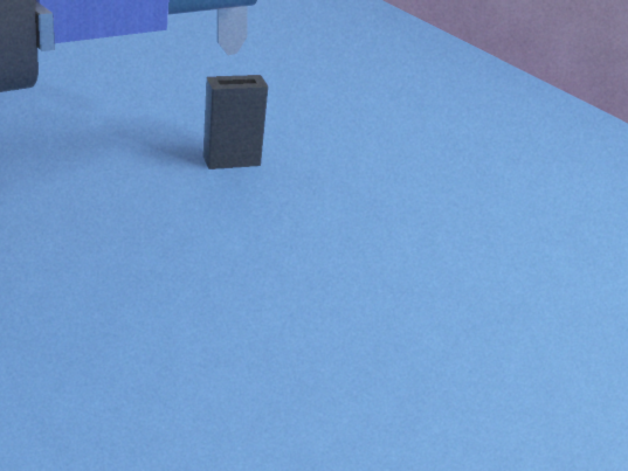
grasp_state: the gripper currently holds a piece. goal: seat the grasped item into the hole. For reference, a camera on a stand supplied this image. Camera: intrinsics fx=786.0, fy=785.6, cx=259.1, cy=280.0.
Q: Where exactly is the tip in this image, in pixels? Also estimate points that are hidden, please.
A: [231, 54]

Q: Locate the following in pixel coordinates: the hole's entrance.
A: [237, 81]

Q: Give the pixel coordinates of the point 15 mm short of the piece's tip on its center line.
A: [232, 26]

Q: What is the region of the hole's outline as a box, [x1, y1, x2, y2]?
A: [217, 78, 257, 84]

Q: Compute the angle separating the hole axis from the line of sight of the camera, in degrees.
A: 66

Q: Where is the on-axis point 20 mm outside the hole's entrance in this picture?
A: [239, 46]

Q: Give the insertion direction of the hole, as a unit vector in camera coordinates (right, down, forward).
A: [-0.08, 0.78, 0.62]

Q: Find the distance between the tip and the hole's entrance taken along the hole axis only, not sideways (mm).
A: 13.5

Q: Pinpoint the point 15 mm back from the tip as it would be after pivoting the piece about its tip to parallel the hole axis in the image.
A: [233, 26]

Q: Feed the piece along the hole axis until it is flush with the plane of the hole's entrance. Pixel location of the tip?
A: [230, 77]

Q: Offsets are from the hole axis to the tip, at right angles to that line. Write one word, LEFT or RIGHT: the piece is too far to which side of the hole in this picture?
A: LEFT

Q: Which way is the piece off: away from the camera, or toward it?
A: away

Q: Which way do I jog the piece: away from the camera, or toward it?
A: toward

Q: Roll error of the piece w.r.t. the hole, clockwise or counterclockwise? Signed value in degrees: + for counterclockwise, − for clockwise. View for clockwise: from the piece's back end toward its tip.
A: 14

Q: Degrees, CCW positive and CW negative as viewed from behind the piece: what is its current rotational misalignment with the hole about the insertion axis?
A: 14°

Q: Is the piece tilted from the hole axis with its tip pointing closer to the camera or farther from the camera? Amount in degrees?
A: 1° farther
